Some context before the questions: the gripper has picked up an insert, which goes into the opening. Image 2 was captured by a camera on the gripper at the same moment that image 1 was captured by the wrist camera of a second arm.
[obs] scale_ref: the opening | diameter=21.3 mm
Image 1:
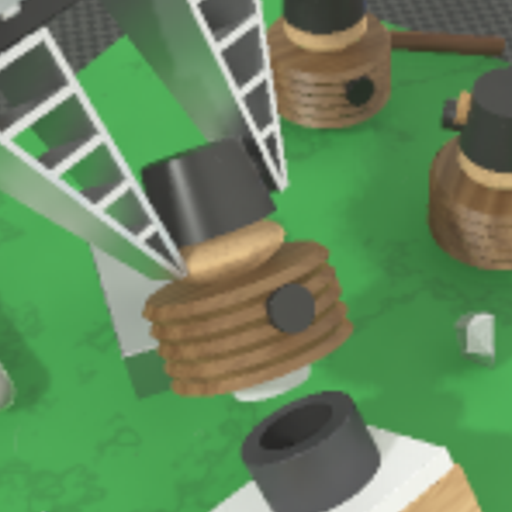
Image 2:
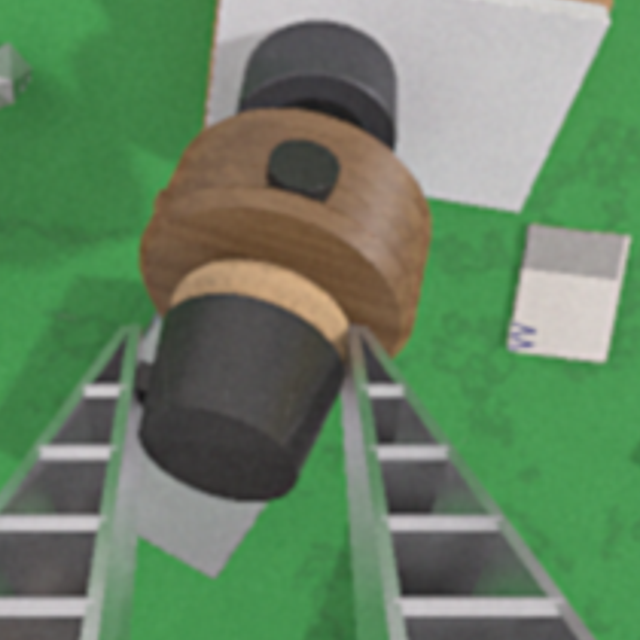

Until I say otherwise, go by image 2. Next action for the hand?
Tilt the insert's rear end 9 degrees to the right, pivoting on its tip. Then slide it straight in.
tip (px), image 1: [273, 384]
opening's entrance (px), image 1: [295, 426]
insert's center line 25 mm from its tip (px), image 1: [240, 293]
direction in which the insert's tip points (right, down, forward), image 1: [0.29, 0.89, 0.35]
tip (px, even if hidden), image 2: [309, 184]
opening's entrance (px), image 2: [313, 139]
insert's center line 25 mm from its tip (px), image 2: [277, 279]
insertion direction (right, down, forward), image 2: [0.12, -0.70, 0.70]
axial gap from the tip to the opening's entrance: 13 mm
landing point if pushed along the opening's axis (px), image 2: [314, 139]
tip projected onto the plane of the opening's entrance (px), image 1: [295, 426]
